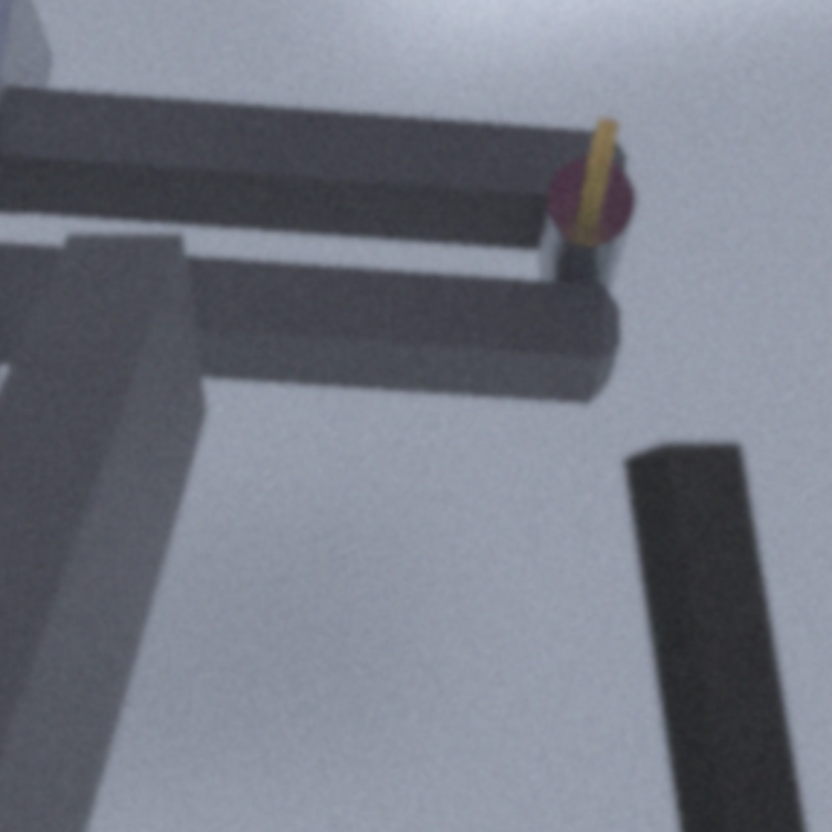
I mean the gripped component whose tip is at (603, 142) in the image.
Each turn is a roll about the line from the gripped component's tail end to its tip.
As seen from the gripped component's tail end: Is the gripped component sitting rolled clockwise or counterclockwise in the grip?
counterclockwise
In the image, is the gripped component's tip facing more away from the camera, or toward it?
toward
